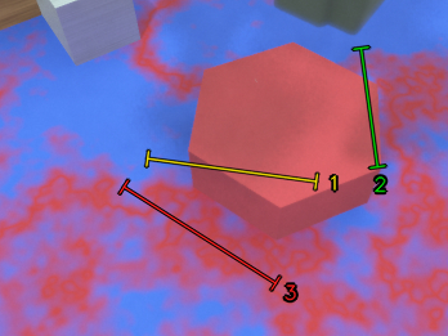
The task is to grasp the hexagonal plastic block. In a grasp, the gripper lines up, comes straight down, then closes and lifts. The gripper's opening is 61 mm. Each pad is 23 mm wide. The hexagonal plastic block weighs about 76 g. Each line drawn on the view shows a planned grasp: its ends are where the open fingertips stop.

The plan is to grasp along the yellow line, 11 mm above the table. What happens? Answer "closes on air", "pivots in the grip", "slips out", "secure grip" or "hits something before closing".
hits something before closing
